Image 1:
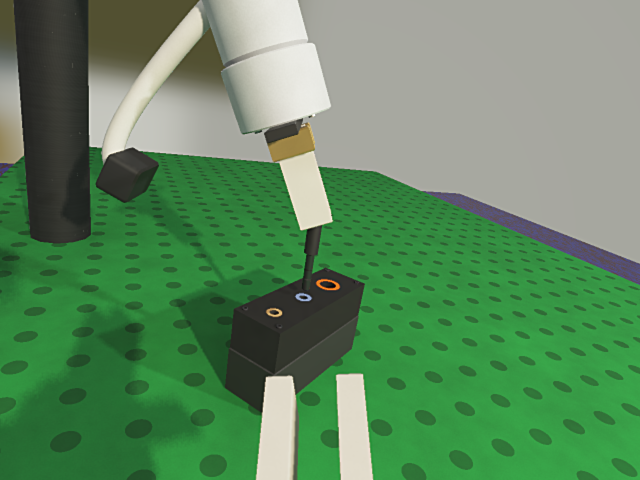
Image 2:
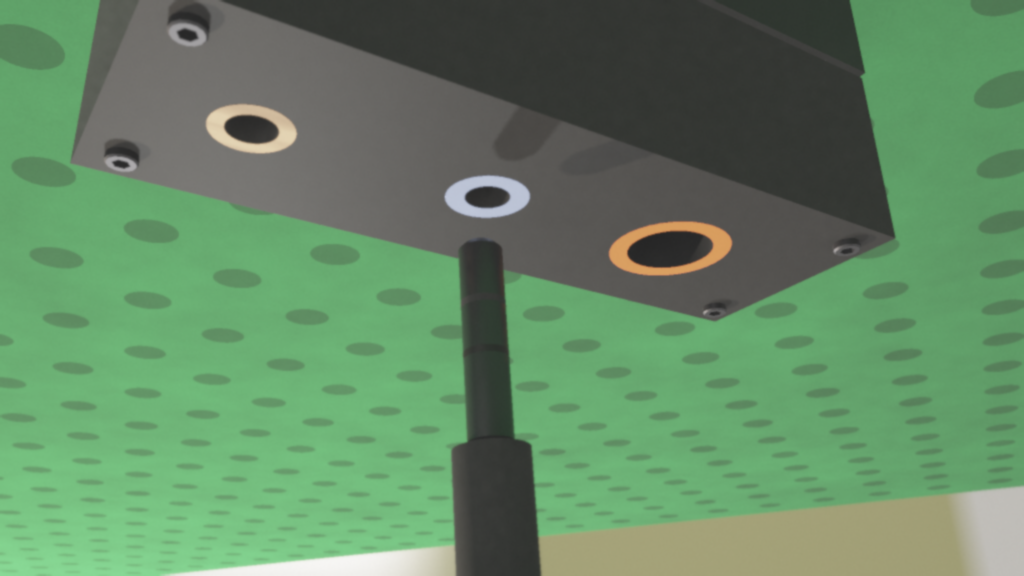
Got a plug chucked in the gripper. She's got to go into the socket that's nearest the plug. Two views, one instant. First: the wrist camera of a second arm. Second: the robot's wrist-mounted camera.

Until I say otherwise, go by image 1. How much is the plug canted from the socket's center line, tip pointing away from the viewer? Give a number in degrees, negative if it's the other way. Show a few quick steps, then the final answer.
If it were straight, the plug would be seen about 64° from end-on
It's seen about 66° from end-on
Its back end leans 66 - 64 = 2° away from the viewer, so its tip points toward the viewer
Answer: -2
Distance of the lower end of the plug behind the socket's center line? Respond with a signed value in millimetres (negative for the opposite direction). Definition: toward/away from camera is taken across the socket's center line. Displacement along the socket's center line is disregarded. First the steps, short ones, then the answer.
Image 1: tip at (305, 289), socket at (303, 297)
Image 2: tip at (479, 244), socket at (487, 197)
Let g be the gap along the axis, d the offset away from image 1's camera, and s the offset to the right in image 1
s ≈ 0.5 mm
In image 1 it looks 6.1 mm out along the axis: 0.89 g + 0.45 d = 6.1
In image 2 it looks -1.2 mm across the axis (right is positive): 1.0 d = -1.2
Solving: g = 7.5 mm, d = -1.2 mm
Answer: -1.2
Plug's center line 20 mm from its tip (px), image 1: (309, 265)
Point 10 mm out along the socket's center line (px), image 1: (305, 285)
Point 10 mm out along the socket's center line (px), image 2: (488, 259)
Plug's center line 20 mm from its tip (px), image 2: (487, 376)
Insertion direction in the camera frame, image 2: [-0.03, -0.91, 0.40]
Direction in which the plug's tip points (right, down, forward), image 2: [-0.06, -0.91, 0.41]
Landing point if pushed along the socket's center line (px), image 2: (479, 199)
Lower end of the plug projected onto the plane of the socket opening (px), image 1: (304, 298)
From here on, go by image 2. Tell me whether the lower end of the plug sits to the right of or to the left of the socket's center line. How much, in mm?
Left, 1.2 mm
